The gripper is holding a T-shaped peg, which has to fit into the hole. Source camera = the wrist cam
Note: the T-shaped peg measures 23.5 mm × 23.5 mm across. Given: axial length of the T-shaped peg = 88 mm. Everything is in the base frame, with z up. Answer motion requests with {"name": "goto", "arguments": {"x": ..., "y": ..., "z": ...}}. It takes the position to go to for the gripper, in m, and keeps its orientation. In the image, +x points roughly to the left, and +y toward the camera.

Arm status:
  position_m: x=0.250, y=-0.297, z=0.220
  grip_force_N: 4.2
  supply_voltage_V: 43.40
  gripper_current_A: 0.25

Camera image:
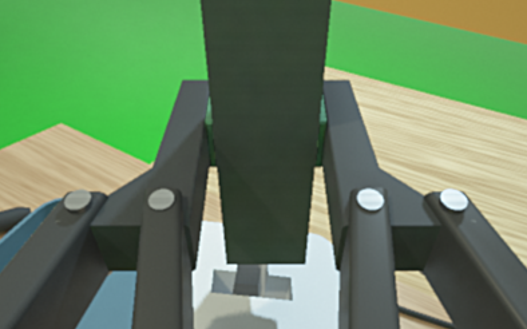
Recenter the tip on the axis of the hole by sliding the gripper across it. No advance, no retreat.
{"name": "goto", "arguments": {"x": 0.252, "y": -0.298, "z": 0.220}}
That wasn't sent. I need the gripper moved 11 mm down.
{"name": "goto", "arguments": {"x": 0.250, "y": -0.297, "z": 0.209}}
